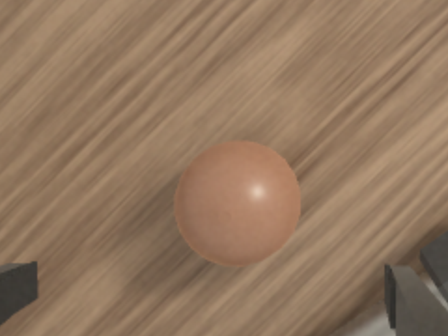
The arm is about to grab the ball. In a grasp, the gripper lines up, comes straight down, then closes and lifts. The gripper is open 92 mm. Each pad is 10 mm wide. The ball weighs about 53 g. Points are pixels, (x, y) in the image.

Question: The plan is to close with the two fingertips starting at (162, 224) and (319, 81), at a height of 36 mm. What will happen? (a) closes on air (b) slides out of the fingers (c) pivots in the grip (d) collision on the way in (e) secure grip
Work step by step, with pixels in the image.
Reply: Way in: clear.
The fingers overlap it by 17 mm from their tips.
They meet a corner or a slope.
That's too steep for friction to hold.
Answer: b
